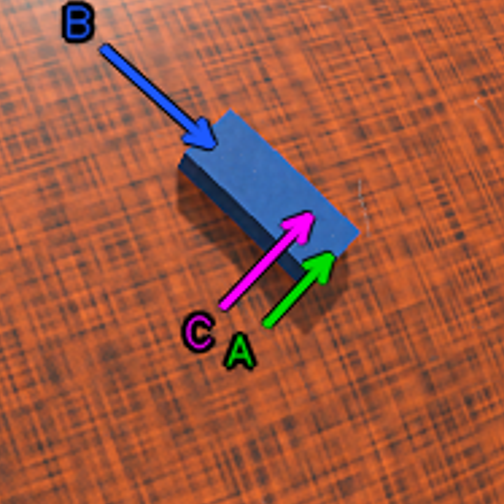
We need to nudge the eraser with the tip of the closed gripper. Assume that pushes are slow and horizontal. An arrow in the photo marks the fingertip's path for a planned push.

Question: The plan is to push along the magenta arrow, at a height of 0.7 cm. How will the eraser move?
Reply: It slides, and turns counterclockwise by about 40° (seen from above).
